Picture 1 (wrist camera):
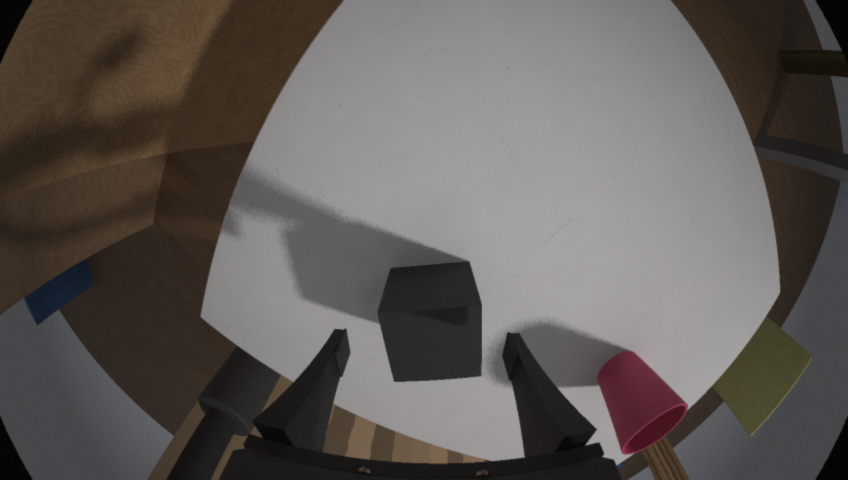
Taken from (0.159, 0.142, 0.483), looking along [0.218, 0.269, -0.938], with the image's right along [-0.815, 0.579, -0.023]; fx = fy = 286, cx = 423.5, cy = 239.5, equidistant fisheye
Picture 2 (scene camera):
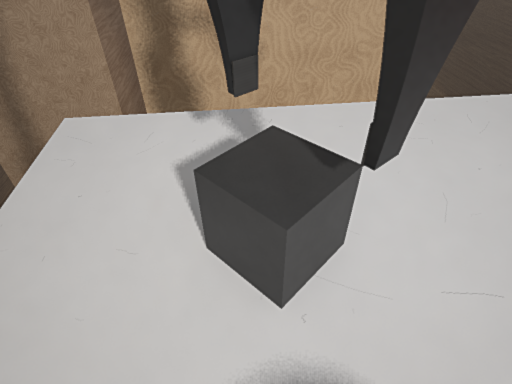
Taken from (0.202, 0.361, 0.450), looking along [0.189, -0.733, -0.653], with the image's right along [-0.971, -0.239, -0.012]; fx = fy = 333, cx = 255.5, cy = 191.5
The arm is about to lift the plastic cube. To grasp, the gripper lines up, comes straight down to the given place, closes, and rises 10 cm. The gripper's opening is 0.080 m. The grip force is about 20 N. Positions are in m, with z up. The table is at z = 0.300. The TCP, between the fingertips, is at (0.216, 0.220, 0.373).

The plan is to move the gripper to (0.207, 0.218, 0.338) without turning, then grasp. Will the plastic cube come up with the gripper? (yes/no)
yes

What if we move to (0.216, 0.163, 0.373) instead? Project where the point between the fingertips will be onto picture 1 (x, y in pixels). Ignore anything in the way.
(351, 260)
